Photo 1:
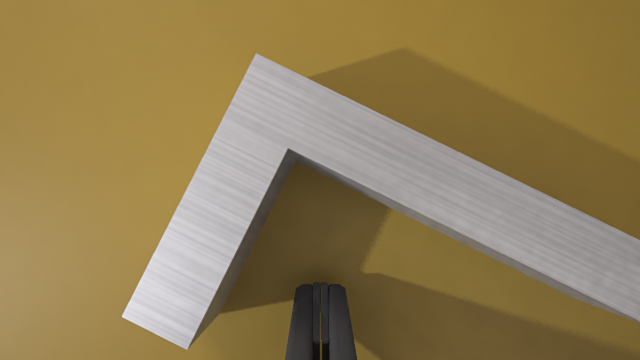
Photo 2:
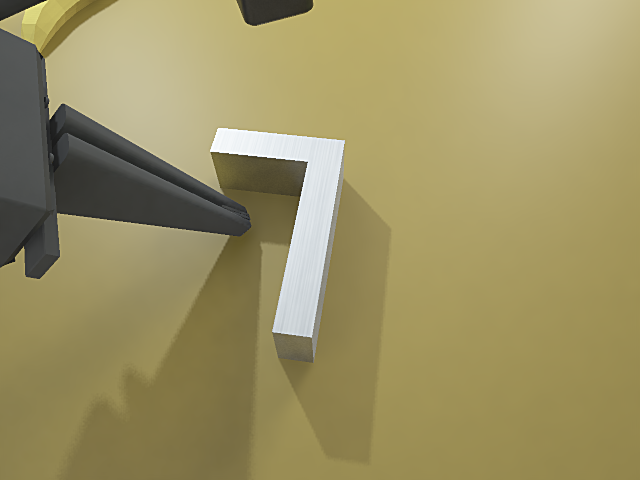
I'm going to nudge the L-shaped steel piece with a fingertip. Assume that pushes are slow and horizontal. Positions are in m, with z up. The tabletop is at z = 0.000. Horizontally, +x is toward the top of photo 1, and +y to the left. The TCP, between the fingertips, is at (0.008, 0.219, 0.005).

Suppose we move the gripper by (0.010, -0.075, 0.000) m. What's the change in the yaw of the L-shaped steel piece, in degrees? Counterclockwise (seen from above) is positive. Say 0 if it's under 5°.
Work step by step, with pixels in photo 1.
The push goes from (320, 292) to (548, 260).
In photo 1, it goes mostly right.
The center of mass is at (367, 202). Projected to the push's height, it's at (362, 202).
The push's line passes below the center of mass.
Pushing right, below the center of mass, turns it counterclockwise.
Answer: 7
